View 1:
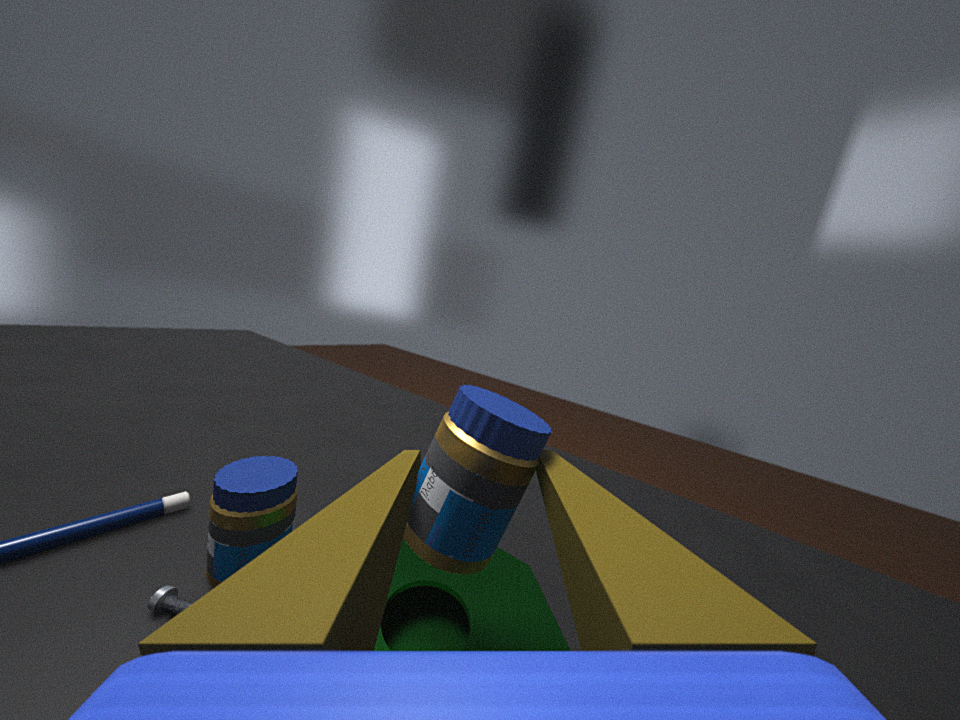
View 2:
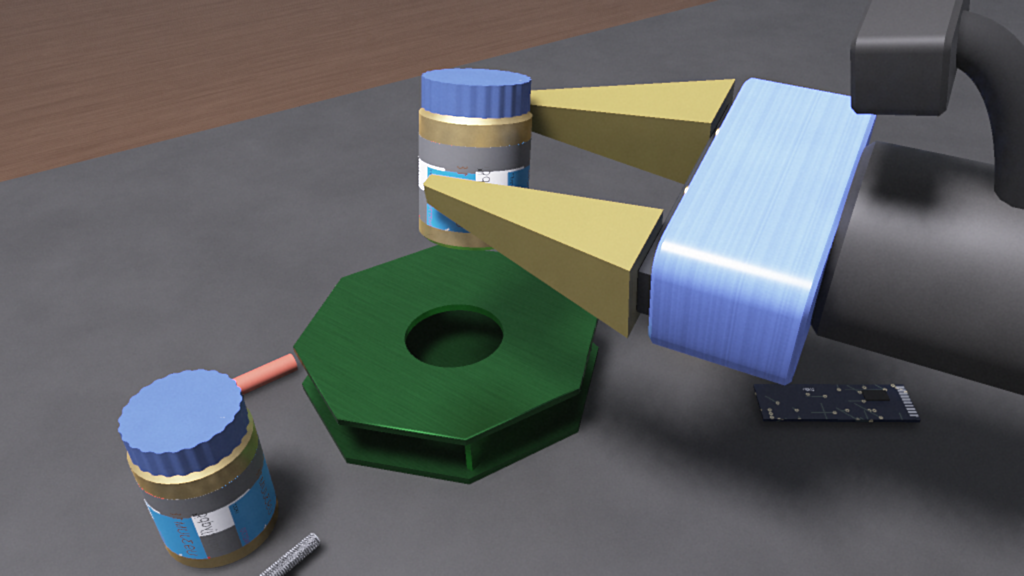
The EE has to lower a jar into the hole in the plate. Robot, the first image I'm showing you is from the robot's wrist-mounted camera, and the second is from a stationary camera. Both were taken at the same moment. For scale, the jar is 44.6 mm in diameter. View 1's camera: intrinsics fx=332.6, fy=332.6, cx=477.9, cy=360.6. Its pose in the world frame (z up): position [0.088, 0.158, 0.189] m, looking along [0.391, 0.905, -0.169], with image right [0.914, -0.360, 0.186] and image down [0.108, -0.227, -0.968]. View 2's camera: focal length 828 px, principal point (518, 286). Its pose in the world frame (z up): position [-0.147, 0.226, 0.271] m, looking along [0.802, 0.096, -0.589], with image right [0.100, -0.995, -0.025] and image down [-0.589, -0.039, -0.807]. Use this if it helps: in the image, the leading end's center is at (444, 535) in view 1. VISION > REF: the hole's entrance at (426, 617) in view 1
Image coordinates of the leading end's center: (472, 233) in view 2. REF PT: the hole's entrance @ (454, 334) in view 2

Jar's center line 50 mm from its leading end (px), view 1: (491, 436)
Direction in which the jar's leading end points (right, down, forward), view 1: [-0.42, 0.90, 0.11]
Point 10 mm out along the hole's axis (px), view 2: (452, 317)
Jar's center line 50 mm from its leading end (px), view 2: (475, 113)
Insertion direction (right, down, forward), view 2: [0.03, 0.81, 0.59]
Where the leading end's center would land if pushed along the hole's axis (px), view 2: (480, 342)
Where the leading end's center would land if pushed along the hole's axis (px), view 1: (423, 644)
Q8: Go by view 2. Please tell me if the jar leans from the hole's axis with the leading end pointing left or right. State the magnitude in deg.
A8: Left, 5°
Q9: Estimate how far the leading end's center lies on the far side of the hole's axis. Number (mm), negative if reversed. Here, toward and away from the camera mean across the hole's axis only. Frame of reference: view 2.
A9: -7.1
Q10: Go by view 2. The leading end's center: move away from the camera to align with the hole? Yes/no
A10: Yes
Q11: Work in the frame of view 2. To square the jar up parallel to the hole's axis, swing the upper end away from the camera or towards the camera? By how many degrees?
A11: Towards, 13°
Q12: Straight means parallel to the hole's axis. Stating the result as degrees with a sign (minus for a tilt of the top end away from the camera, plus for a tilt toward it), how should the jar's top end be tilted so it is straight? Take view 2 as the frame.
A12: +13°
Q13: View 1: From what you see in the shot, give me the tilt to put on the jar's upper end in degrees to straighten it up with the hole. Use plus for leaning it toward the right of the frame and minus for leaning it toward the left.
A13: -14°
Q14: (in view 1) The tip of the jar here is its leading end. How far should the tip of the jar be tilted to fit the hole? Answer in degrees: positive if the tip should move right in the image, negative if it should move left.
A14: +14°
